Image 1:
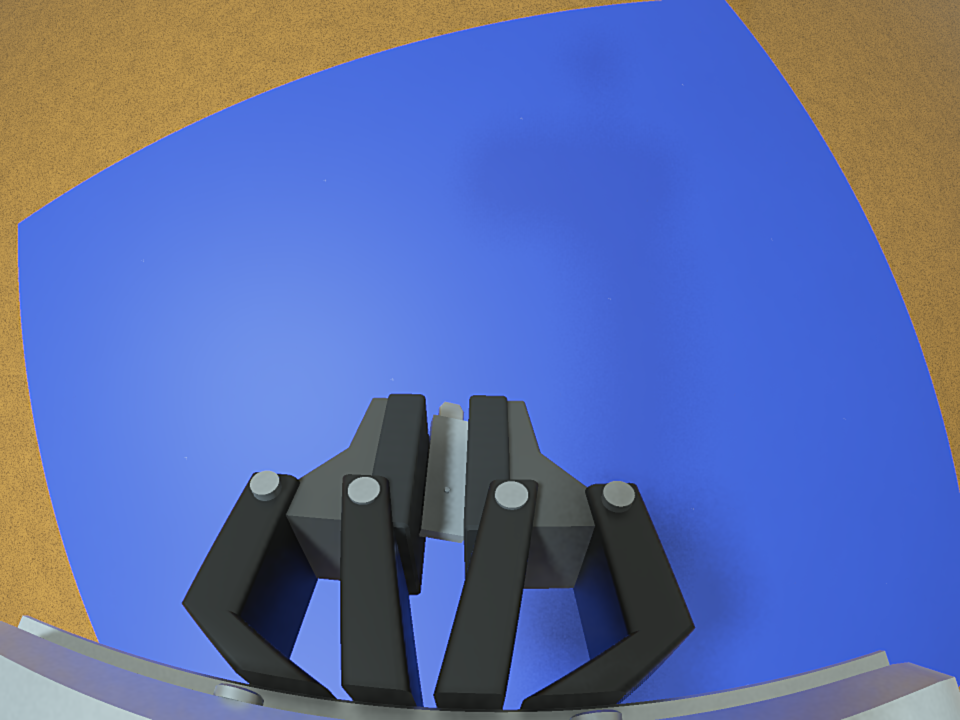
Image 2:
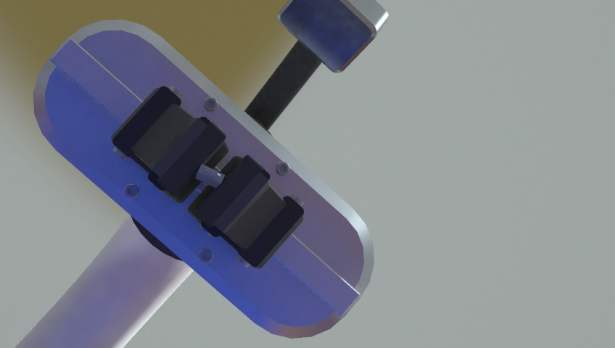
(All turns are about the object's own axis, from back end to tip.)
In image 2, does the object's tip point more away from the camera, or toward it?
Toward
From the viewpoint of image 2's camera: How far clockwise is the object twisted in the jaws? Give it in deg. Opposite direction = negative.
-16
